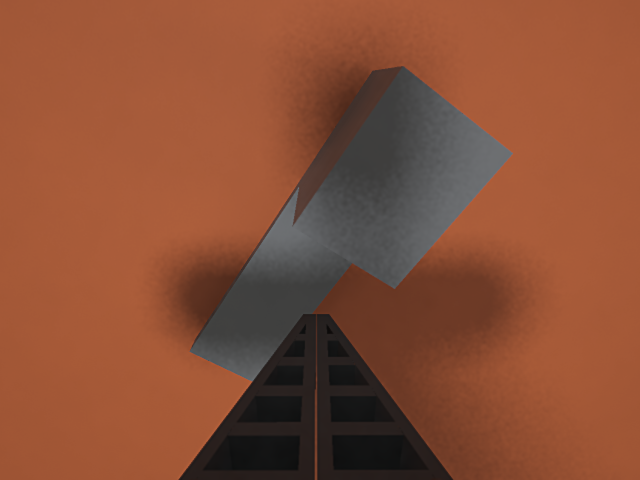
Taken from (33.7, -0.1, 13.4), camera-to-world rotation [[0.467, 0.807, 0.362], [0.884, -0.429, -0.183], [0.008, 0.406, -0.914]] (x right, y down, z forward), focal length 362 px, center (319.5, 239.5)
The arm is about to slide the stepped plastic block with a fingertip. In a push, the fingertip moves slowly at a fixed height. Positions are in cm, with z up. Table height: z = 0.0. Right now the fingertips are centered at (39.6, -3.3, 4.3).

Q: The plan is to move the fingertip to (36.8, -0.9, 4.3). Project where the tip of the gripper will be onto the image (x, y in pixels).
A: (344, 208)

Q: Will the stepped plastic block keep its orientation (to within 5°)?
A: Yes
